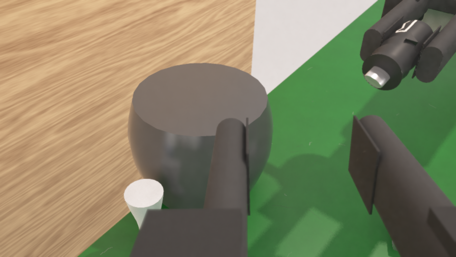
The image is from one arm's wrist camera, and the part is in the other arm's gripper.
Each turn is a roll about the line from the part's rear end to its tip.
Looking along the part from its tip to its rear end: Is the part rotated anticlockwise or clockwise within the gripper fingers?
clockwise

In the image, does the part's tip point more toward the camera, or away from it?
toward
